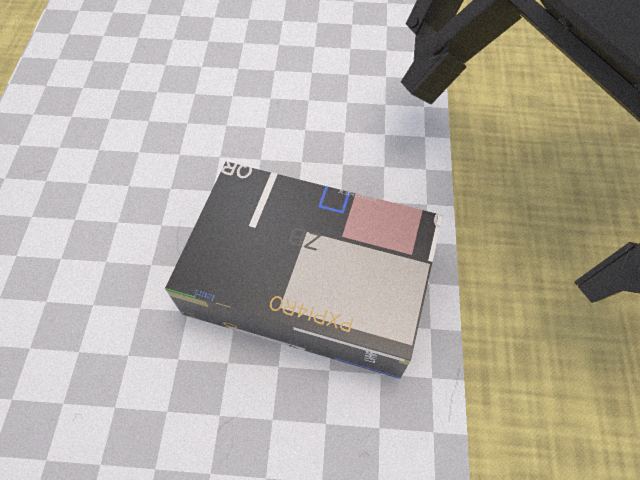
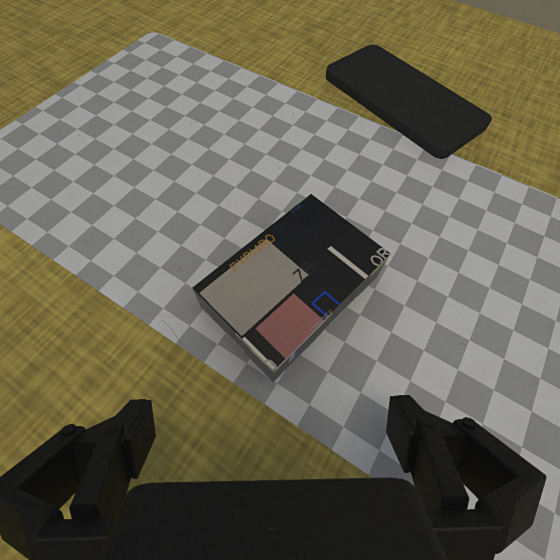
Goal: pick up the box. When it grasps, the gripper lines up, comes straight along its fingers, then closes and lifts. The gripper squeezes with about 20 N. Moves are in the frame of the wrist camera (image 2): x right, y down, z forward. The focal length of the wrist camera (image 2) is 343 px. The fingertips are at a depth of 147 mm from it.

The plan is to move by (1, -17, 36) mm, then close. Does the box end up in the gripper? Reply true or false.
false
